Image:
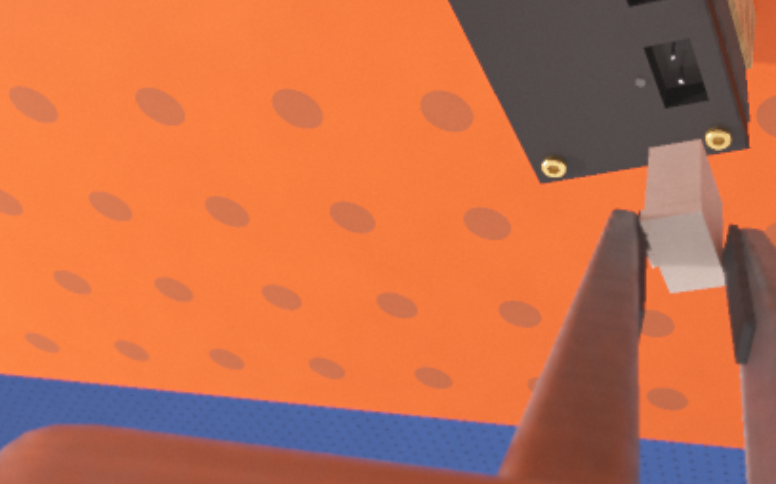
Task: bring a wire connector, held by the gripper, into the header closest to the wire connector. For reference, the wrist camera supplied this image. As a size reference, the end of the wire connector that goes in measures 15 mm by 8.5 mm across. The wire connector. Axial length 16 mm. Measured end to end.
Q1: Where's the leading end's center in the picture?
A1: x=687, y=175

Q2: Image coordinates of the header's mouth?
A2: x=676, y=74

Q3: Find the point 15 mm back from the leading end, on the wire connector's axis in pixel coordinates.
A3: x=685, y=249

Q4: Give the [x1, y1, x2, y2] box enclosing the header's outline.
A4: [643, 38, 709, 108]

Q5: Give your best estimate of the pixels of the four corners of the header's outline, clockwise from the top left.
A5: x=643, y=47, x=689, y=38, x=709, y=100, x=665, y=108

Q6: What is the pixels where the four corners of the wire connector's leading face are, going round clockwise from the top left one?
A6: x=649, y=146, x=701, y=137, x=722, y=202, x=673, y=210

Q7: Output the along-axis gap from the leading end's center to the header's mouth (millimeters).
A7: 27 mm

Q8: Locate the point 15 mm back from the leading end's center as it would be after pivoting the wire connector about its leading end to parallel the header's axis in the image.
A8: x=685, y=249

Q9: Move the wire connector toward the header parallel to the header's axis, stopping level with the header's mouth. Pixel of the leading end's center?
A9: x=689, y=74

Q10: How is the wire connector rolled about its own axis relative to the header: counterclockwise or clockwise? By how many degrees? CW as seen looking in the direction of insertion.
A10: 0.0°

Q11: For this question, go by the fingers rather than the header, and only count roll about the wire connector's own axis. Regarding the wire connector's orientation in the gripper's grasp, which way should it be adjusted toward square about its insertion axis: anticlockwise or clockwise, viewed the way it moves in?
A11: Clockwise

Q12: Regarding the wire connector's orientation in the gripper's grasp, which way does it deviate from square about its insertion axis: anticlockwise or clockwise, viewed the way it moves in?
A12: Anticlockwise

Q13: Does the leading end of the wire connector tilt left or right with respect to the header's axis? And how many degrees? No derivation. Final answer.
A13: right, 0.1°
